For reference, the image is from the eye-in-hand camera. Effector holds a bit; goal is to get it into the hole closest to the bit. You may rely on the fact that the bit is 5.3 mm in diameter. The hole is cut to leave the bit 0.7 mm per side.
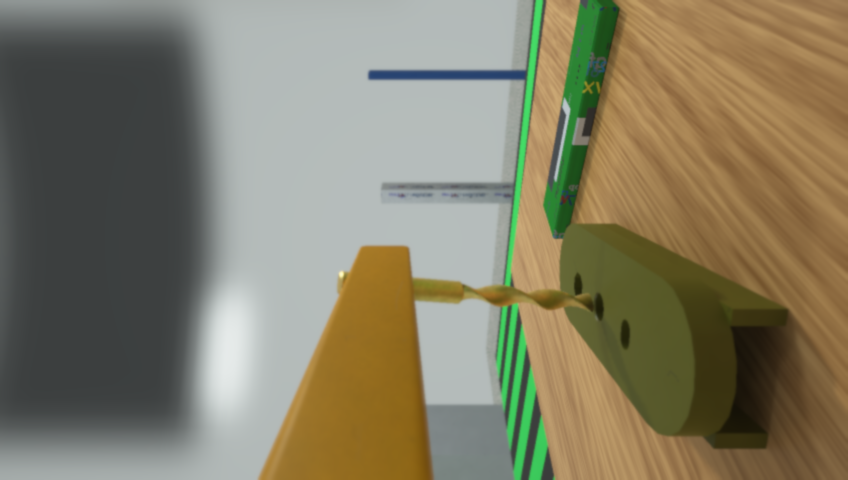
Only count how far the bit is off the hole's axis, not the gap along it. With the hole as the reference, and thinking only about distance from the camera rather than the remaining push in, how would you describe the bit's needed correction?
Closer to the camera
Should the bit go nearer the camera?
Yes
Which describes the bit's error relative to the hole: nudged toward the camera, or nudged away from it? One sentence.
It's nudged away from the camera.
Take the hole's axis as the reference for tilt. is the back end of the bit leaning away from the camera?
no
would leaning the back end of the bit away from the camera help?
yes
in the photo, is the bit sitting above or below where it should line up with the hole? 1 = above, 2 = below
1
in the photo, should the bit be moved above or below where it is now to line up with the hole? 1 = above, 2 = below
2
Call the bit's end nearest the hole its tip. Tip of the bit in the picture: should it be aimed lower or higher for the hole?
higher
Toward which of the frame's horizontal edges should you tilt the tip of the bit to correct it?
Toward the top edge
